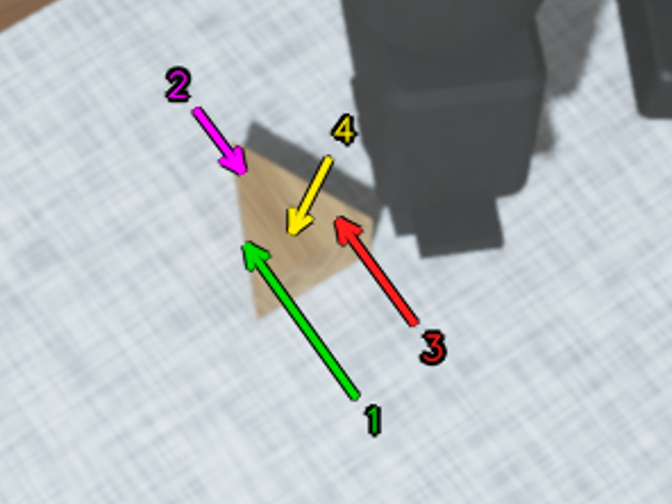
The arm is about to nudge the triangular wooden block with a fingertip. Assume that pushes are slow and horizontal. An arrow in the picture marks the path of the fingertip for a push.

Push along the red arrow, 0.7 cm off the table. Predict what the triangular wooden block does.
It slides, and turns counterclockwise by about 40° (seen from above).
